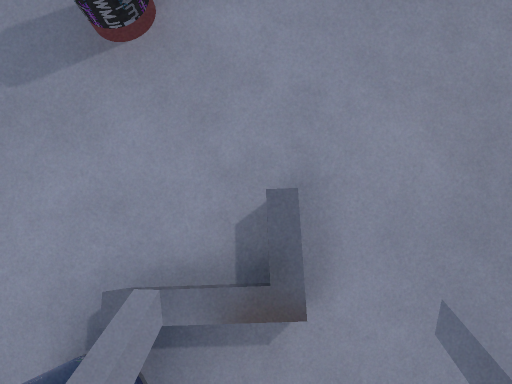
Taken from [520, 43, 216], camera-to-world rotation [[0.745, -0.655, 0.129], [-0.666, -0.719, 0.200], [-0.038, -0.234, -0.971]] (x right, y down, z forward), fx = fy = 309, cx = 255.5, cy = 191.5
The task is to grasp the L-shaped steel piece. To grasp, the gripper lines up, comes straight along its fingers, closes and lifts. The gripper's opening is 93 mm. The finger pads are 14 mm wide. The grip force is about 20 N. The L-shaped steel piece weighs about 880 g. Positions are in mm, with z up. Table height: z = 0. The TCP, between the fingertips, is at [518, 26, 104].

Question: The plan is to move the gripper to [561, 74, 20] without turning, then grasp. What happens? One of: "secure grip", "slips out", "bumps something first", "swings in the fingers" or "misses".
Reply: swings in the fingers

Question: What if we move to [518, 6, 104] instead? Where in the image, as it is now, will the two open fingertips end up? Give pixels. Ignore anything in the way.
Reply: [197, 353] and [485, 365]

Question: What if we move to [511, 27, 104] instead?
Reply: [143, 318] and [421, 328]

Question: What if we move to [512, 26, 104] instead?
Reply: [149, 317] and [427, 327]

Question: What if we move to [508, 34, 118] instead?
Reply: [105, 313] and [419, 324]

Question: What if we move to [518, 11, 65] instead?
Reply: [210, 321] and [417, 329]

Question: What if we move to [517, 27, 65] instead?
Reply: [186, 294] and [388, 301]

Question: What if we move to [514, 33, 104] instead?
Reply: [141, 297] and [414, 306]
